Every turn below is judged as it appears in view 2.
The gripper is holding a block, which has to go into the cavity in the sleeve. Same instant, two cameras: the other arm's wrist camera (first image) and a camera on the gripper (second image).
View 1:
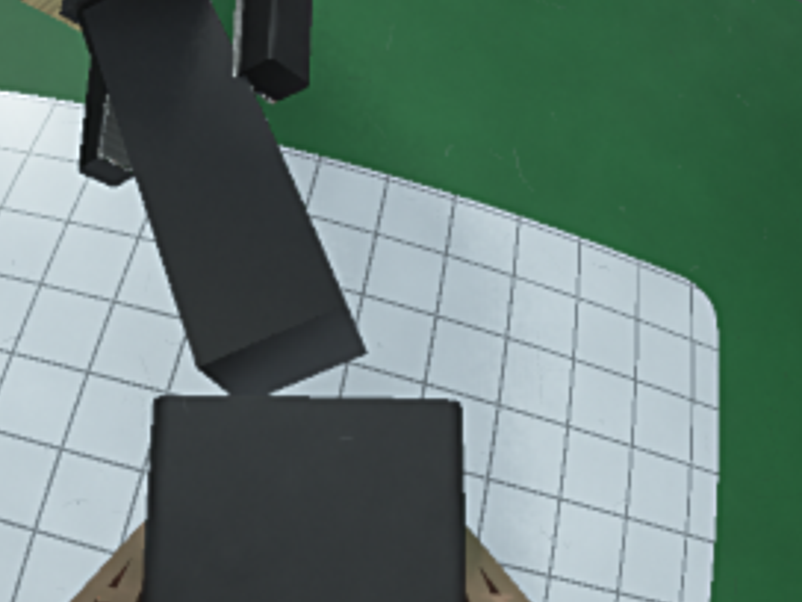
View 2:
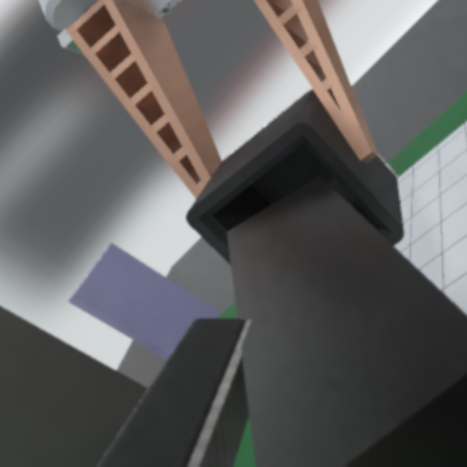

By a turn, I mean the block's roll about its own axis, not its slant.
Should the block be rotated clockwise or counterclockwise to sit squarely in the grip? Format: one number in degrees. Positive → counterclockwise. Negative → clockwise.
-28.6
